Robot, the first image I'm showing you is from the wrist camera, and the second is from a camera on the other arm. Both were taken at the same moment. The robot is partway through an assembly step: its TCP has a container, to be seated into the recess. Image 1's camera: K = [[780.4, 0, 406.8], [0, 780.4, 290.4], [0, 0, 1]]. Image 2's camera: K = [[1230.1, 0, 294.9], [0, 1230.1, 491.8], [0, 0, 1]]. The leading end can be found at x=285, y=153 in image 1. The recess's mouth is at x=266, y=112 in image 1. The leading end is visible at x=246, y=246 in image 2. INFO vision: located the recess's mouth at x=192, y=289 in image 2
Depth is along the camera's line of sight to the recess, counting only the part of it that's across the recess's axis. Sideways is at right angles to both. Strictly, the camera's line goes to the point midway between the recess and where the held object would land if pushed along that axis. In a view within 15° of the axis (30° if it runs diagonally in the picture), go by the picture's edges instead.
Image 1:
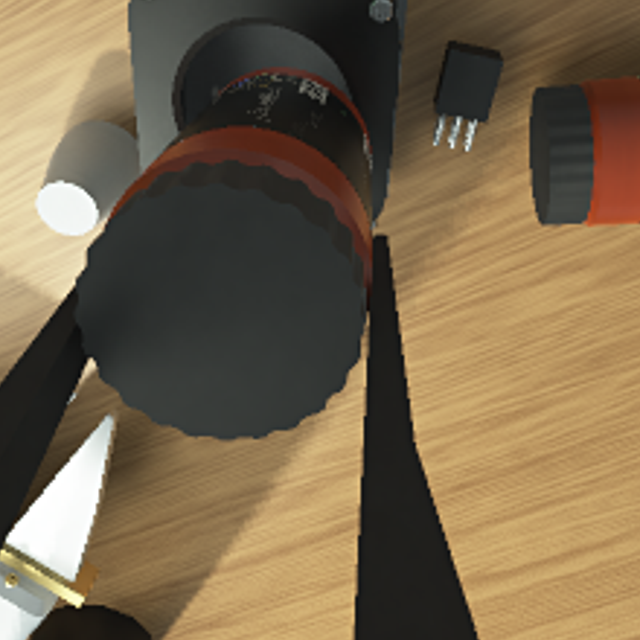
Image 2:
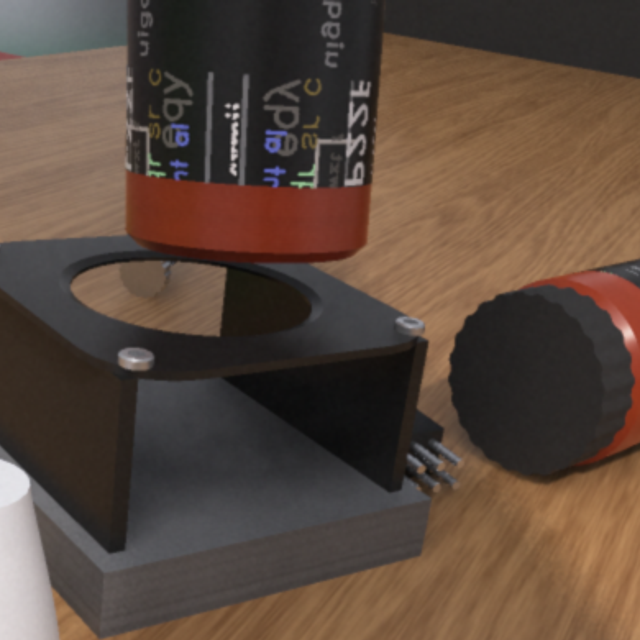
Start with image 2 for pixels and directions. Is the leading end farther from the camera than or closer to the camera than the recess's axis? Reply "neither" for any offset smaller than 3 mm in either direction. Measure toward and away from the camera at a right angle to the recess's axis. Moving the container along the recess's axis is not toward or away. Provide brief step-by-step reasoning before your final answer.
Image 2: leading end at x=246, y=246, recess at x=192, y=289
Image 1: leading end at x=285, y=153, recess at x=266, y=112
Let g be the gap along the axis, d the offset away from image 2's camera, and s the offset to the right in image 2
s ≈ 8.8 mm
In image 2 it looks 8.6 mm out along the axis: 0.95 g + 0.3 d - 0.01 s = 8.6
In image 1 it looks 7.3 mm out along the axis: 0.37 g - 0.9 d + 0.22 s = 7.3
Solving: g = 9.8 mm, d = -1.9 mm
Answer: neither
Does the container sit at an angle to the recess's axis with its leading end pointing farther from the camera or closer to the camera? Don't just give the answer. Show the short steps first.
If it were straight, the container would be seen about 75° from end-on
It's seen about 82° from end-on
Its back end leans 82 - 75 = 7° farther from the camera, so its leading end points closer to the camera
Answer: Closer
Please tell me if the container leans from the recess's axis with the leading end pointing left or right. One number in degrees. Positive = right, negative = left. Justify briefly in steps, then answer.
Leading end at x=246, y=246
30 mm back along its center line: x=254, y=69
If it were straight, that would be at x=266, y=72
The difference has a component of 11.7 px left
At about 5.92 px/mm, that's 11.7 / 5.92 = 2.0 mm
Its back end leans asin(2.0 / 30) = 4° that way, so its leading end points right
Answer: 4
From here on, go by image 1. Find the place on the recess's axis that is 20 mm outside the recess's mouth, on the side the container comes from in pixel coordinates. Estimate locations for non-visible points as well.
x=254, y=142
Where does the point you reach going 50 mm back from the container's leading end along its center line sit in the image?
x=261, y=217
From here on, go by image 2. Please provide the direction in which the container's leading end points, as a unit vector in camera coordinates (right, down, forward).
[-0.06, 0.94, 0.32]
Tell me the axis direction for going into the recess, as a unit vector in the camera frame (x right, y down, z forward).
[-0.13, 0.89, 0.44]
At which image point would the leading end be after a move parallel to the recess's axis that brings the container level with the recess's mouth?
x=240, y=298
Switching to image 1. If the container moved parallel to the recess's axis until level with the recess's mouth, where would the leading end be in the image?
x=290, y=138
